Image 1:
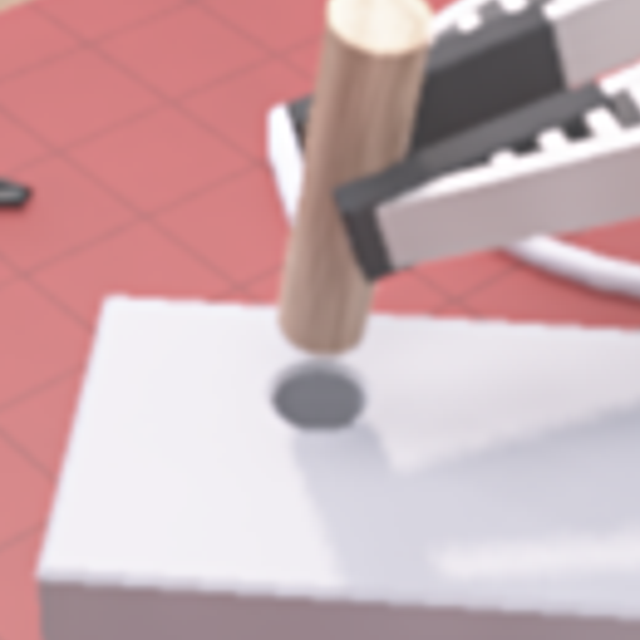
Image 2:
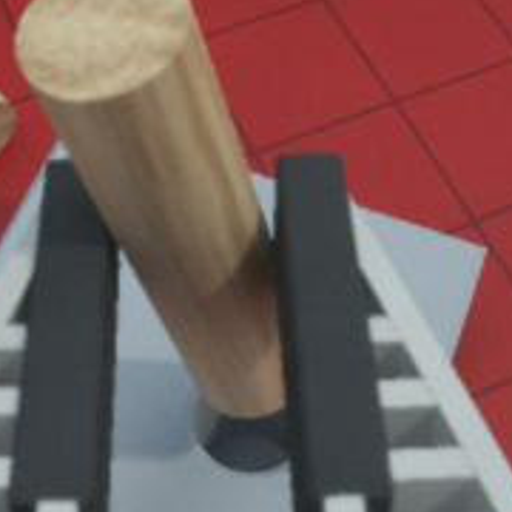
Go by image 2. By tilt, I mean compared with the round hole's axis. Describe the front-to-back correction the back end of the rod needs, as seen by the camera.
Leaning away from the camera
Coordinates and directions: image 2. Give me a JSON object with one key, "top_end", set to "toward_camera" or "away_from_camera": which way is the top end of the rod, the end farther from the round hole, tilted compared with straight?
{"top_end": "toward_camera"}
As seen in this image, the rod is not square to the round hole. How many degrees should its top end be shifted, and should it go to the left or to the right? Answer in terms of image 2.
12 degrees, to the right
